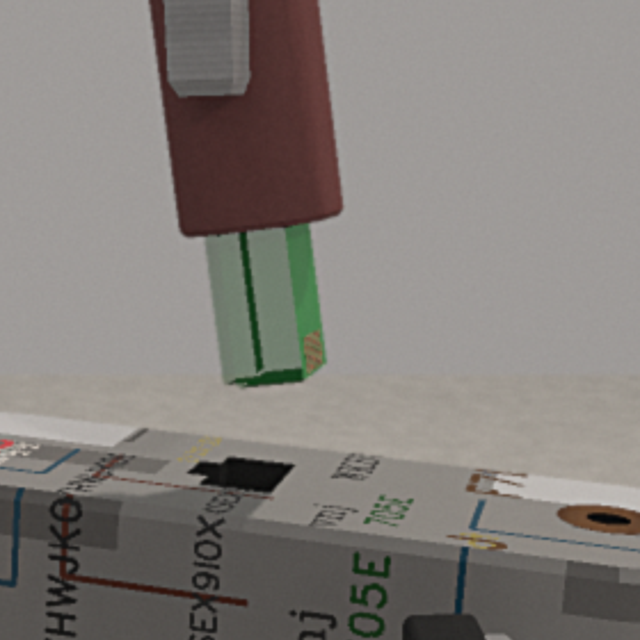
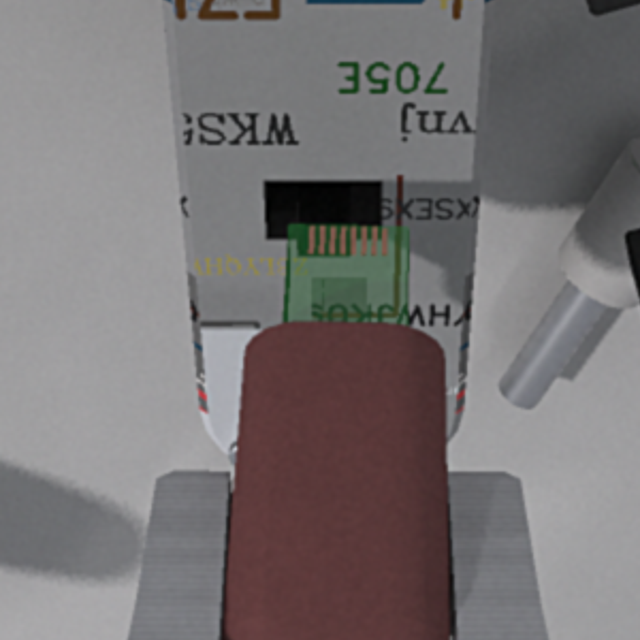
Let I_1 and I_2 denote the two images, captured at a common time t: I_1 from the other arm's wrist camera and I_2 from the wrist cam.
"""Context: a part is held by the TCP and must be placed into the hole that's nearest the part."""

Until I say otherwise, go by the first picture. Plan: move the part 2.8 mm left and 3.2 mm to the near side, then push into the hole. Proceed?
No. That move goes the wrong way. Tilt the part's back end 11° right and 4° to the near side, pivoting on its tip. Move the part 2.8 mm left and 3.2 mm to the far side. Then guide it straight in.
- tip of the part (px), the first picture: (283, 376)
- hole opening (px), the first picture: (248, 474)
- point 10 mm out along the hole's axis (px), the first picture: (255, 378)
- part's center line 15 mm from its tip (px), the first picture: (264, 226)
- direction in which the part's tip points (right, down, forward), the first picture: [0.13, 0.98, 0.11]
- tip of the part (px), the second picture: (348, 247)
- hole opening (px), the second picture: (323, 210)
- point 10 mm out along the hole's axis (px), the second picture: (322, 268)
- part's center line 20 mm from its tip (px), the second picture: (343, 411)
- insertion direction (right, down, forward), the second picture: [0.00, -0.71, 0.71]
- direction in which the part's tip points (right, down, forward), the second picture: [0.02, -0.84, 0.55]
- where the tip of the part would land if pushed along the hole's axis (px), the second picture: (348, 183)
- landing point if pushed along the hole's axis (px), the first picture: (275, 484)
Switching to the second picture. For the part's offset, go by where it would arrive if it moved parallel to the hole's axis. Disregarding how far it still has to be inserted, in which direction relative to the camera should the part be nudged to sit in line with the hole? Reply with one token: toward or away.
away
